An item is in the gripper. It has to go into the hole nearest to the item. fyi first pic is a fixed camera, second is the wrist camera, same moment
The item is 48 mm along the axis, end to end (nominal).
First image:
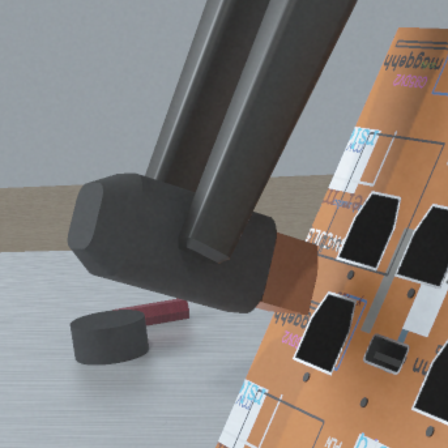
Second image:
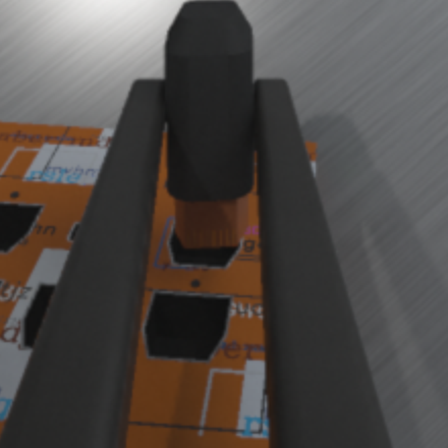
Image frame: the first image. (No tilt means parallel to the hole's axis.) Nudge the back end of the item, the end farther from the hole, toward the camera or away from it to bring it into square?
Away from it

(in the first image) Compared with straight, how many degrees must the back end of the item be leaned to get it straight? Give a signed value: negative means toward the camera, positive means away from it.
+3°

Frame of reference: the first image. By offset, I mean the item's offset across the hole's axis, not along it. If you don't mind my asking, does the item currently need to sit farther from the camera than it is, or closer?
closer

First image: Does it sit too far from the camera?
Yes.

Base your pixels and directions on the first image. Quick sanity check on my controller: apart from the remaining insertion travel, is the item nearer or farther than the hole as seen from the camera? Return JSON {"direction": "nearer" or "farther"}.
{"direction": "farther"}

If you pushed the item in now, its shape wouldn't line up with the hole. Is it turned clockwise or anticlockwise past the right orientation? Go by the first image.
It's turned anticlockwise past it.

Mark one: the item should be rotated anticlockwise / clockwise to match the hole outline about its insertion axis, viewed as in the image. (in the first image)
clockwise

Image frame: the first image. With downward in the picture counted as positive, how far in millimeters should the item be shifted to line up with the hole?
+7.1 mm

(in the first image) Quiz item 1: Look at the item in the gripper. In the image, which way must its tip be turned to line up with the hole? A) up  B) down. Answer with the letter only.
B

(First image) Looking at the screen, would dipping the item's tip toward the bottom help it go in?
Yes

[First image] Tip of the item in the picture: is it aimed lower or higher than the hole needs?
higher
